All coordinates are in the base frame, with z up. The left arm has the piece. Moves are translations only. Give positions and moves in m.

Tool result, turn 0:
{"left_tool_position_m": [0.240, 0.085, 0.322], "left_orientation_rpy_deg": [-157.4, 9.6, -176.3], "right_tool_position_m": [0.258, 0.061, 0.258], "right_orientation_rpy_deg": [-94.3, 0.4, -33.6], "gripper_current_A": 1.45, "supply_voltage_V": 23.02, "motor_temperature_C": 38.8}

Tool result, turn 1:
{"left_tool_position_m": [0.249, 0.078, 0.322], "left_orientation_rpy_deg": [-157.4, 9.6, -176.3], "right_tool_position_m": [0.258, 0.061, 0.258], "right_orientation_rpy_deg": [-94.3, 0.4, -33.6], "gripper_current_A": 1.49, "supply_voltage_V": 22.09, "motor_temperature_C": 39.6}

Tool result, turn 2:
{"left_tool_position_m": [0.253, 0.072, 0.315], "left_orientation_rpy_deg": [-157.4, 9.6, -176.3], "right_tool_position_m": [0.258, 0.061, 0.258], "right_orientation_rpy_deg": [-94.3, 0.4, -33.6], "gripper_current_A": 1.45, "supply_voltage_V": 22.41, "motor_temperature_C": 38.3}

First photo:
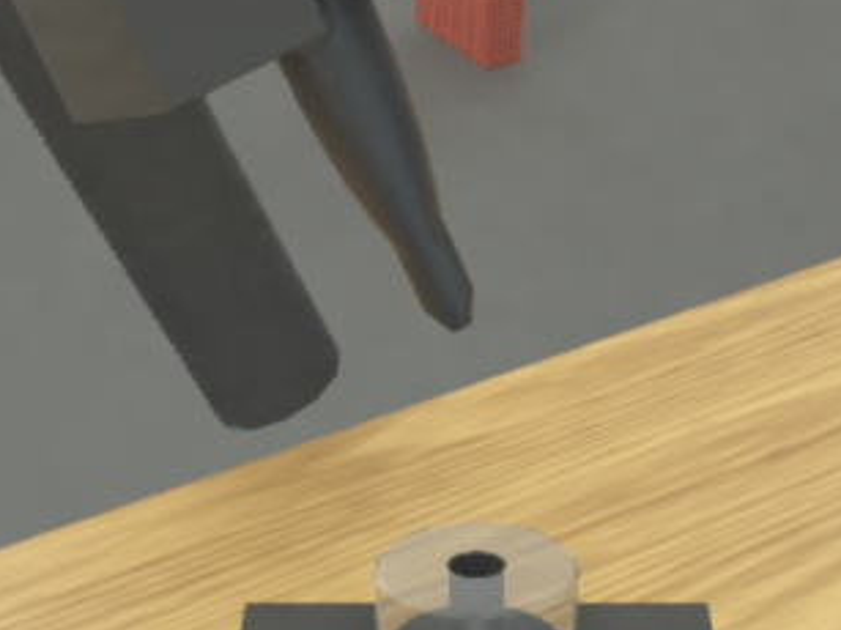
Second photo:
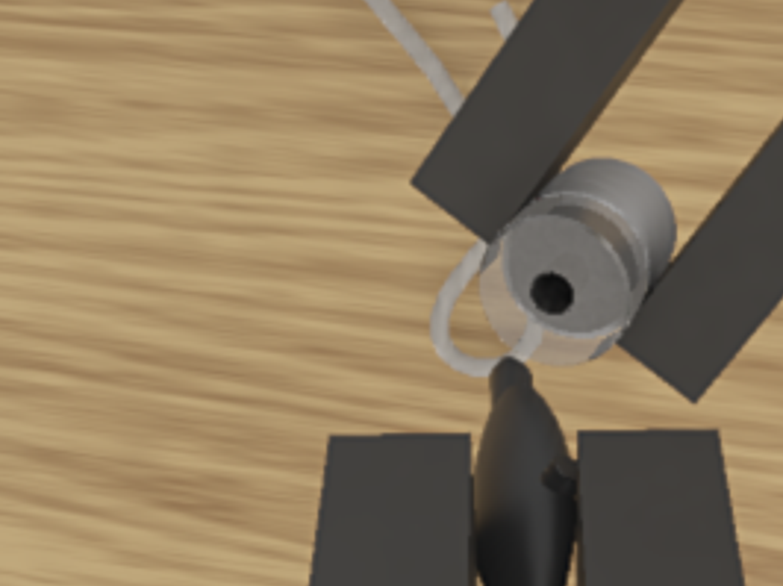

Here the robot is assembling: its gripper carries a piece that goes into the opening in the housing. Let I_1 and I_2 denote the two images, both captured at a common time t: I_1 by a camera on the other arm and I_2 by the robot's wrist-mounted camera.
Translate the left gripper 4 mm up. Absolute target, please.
[0.253, 0.072, 0.319]
